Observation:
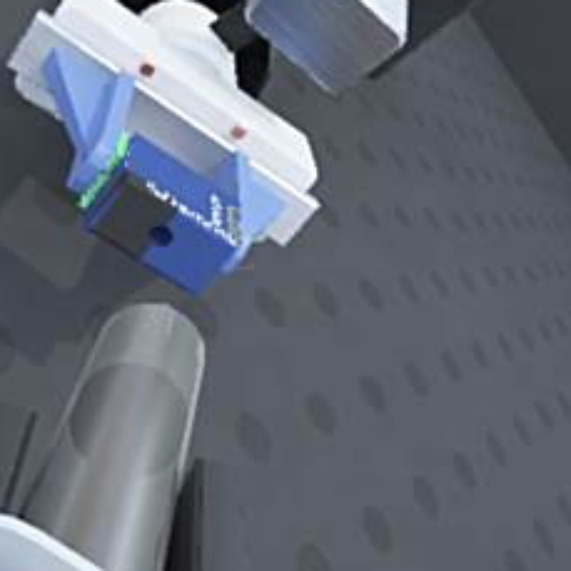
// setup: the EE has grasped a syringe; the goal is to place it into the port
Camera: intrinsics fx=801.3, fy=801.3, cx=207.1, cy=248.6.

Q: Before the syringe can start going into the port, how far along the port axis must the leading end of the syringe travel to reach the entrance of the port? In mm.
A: 29 mm

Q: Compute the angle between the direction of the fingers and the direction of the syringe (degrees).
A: 7°

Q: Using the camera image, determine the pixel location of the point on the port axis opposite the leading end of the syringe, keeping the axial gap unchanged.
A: [151, 304]

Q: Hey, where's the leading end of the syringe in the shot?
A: [164, 311]

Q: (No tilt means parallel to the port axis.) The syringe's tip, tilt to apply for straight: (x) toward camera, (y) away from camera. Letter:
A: x

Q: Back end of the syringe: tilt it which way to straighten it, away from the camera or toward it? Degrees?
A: Away from the camera, 4°

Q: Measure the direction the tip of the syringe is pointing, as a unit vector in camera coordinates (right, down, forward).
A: [0.10, -0.39, 0.91]

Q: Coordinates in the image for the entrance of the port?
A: [160, 236]

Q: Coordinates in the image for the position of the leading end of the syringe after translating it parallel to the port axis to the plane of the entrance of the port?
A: [171, 243]

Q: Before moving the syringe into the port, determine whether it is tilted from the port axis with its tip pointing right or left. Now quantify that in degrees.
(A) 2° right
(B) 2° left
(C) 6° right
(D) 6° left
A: C

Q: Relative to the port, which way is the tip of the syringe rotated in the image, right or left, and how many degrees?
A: Right, 6 degrees

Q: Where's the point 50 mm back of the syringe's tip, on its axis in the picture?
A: [111, 475]

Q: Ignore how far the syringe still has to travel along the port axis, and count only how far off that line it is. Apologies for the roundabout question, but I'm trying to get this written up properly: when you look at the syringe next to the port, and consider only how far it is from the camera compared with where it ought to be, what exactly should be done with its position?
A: Move it closer to the camera
